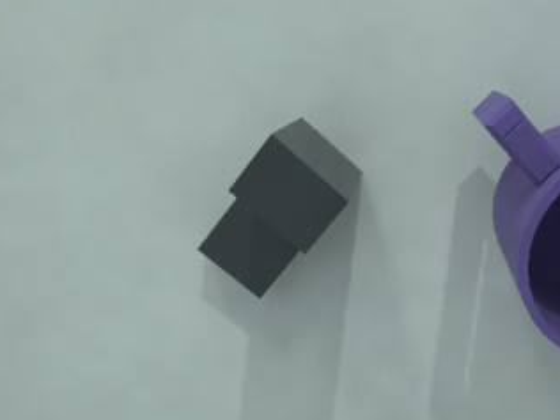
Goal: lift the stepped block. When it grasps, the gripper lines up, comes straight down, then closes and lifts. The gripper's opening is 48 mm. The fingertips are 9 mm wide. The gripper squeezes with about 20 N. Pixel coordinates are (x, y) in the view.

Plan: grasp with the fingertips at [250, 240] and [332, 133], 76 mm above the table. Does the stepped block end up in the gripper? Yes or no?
No
